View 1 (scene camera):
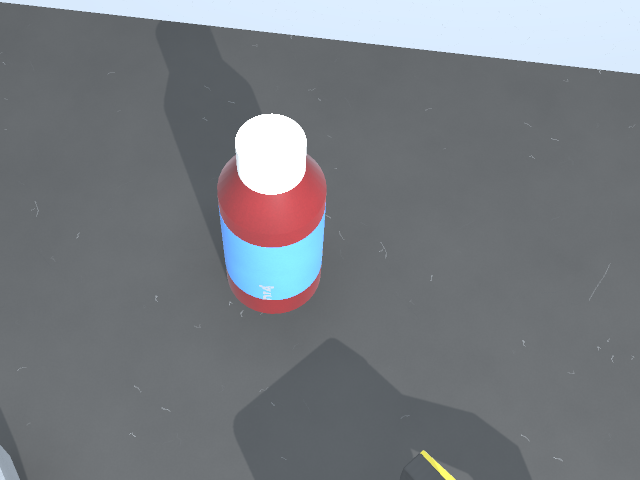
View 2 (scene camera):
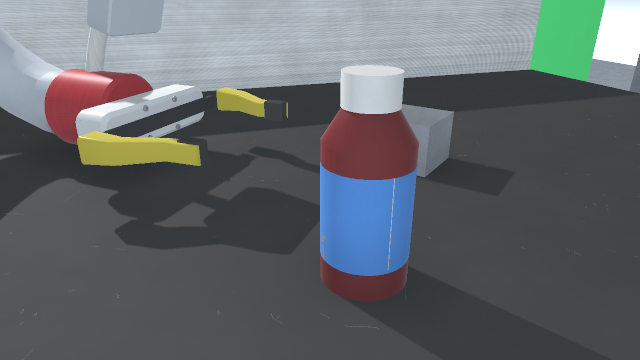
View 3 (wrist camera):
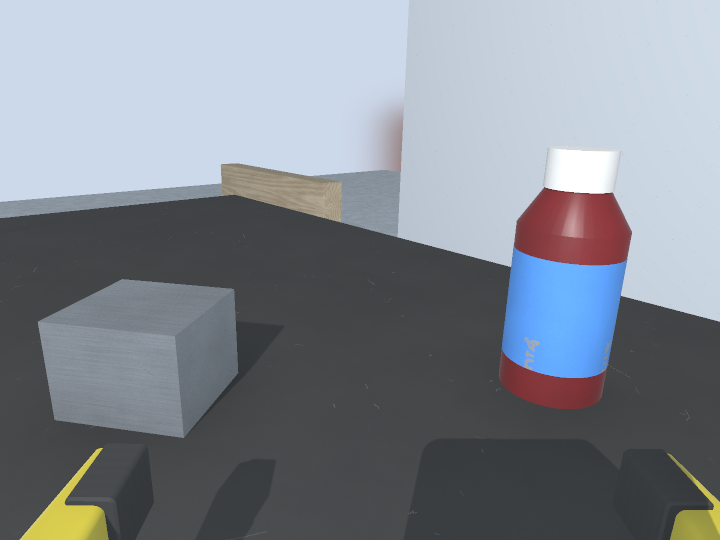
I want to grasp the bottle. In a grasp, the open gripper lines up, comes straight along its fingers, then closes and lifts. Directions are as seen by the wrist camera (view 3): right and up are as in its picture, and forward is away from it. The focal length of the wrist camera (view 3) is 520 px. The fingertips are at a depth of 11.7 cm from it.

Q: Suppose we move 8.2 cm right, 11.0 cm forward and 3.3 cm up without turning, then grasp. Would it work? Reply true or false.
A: true

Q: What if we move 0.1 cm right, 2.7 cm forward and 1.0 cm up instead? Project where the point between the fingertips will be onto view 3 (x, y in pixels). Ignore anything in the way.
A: (386, 403)

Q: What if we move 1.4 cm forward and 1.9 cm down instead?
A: (384, 529)
